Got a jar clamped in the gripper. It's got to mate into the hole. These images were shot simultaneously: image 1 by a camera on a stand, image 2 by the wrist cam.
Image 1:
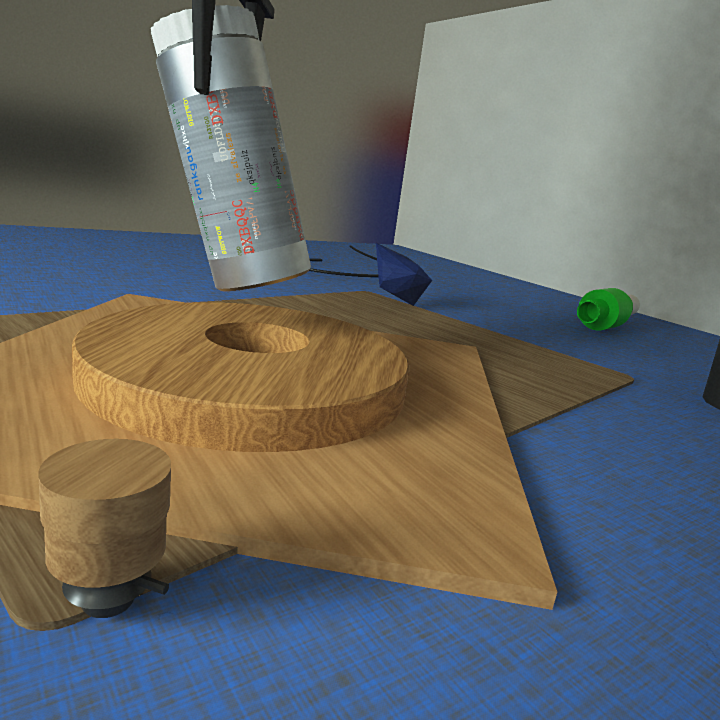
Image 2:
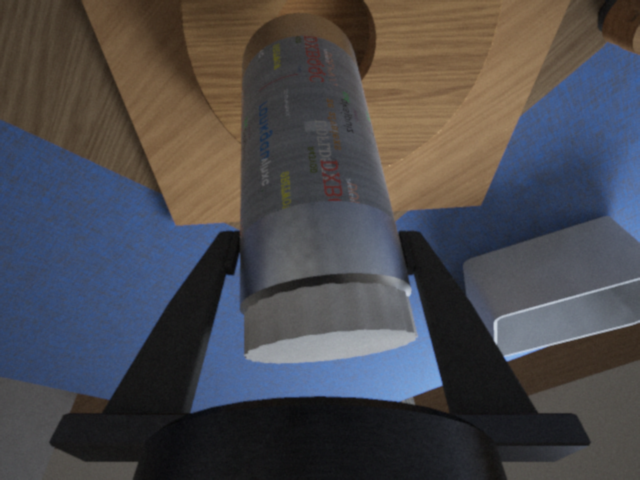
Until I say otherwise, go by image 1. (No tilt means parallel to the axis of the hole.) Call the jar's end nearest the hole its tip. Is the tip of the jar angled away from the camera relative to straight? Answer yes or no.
no

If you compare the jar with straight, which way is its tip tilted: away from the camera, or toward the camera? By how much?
Toward the camera, 4 degrees

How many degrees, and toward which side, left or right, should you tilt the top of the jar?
18 degrees, right

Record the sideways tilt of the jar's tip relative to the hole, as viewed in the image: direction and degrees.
Right, 18°

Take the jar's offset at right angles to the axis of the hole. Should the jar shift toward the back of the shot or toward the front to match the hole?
Toward the front

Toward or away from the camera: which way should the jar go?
Toward the camera
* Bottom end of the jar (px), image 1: (264, 280)
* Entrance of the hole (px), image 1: (258, 336)
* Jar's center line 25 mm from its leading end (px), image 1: (254, 236)
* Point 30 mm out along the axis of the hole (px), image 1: (262, 283)
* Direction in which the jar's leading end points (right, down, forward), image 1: [0.19, 0.94, 0.28]
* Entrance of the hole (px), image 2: (325, 47)
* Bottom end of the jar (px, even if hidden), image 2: (299, 70)
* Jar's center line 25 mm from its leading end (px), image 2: (303, 106)
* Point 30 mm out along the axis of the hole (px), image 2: (331, 64)
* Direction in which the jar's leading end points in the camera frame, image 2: [-0.10, -0.88, 0.46]
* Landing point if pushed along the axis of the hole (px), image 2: (296, 53)
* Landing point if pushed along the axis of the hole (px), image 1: (260, 328)
